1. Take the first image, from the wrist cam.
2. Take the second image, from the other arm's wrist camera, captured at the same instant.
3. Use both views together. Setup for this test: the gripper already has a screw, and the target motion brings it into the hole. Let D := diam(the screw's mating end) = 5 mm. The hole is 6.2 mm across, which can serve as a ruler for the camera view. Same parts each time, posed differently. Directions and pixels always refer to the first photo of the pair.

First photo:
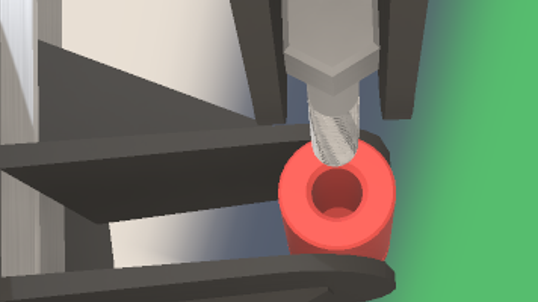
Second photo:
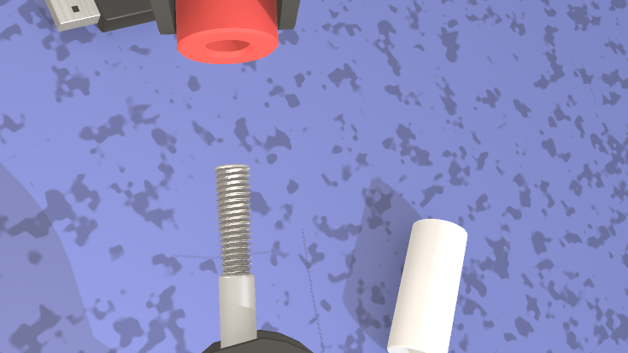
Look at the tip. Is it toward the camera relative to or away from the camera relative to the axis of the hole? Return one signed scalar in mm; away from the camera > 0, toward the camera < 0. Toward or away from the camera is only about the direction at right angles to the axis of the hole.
0
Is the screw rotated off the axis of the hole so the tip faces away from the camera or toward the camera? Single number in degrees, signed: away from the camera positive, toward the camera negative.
0
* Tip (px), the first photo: (335, 145)
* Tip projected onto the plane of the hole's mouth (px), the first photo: (337, 191)
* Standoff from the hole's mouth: 17 mm

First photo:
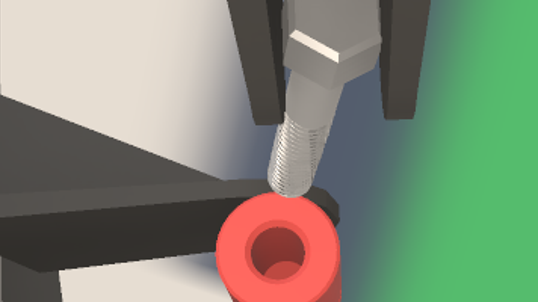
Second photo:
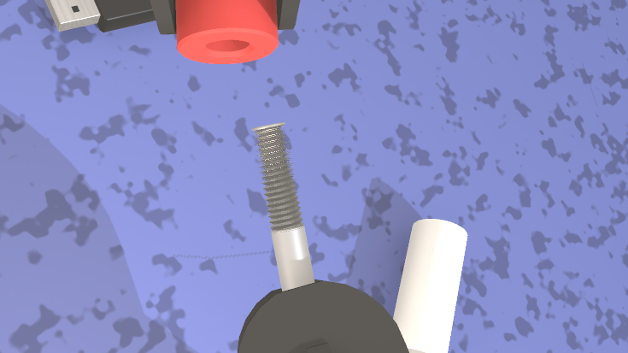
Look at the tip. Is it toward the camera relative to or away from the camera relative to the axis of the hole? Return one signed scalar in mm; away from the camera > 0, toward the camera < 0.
+5
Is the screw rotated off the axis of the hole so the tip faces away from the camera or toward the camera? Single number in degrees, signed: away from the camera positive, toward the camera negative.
-7
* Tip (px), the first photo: (289, 177)
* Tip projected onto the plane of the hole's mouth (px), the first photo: (294, 205)
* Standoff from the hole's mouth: 11 mm

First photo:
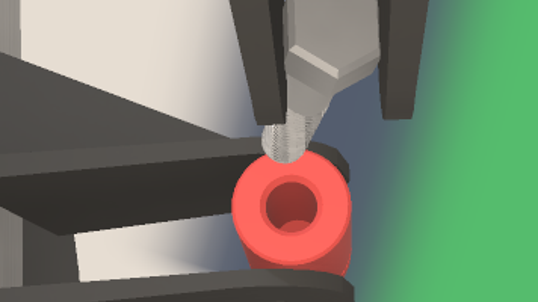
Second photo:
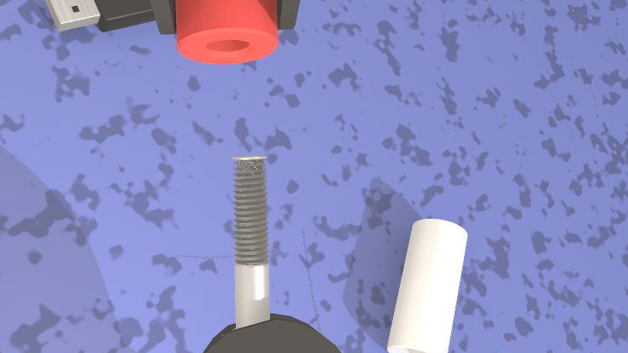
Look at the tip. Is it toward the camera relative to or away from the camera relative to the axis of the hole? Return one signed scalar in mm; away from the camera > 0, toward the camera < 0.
+2
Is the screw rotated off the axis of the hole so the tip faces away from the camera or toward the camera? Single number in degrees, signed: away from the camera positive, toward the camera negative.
+3
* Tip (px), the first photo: (283, 141)
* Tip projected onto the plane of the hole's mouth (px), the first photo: (291, 185)
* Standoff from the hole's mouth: 15 mm

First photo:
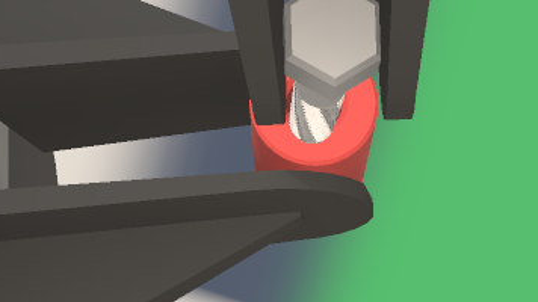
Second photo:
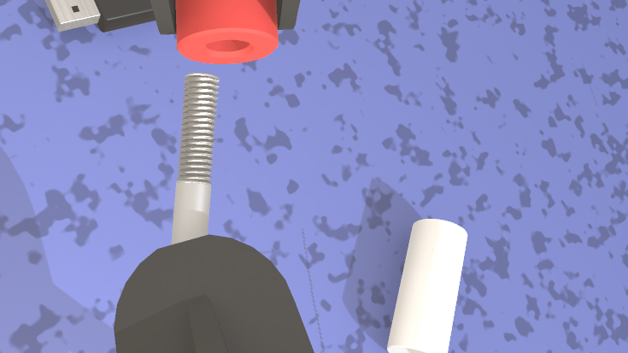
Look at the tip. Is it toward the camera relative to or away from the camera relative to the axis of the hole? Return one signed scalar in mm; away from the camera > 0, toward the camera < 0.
-4
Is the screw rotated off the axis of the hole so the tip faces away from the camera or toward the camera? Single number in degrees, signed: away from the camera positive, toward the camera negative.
+6
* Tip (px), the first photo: (311, 121)
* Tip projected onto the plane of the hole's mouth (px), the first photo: (310, 134)
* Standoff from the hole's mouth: 4 mm

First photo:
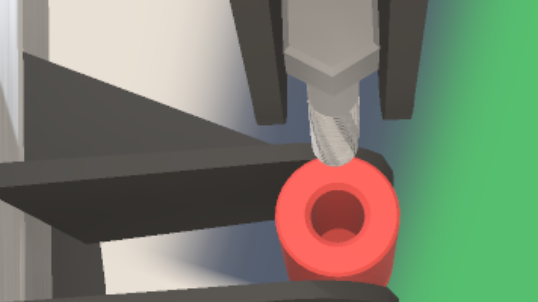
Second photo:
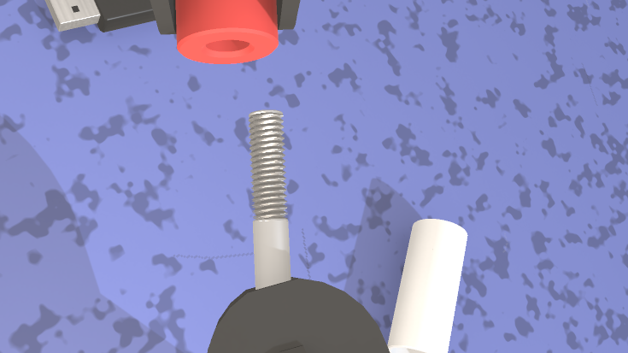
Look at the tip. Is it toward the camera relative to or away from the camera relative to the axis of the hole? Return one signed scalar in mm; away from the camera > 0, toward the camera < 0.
+5
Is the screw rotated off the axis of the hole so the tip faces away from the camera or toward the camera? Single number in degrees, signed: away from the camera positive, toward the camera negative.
0
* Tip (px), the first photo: (335, 145)
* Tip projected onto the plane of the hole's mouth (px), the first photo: (336, 172)
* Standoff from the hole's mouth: 9 mm
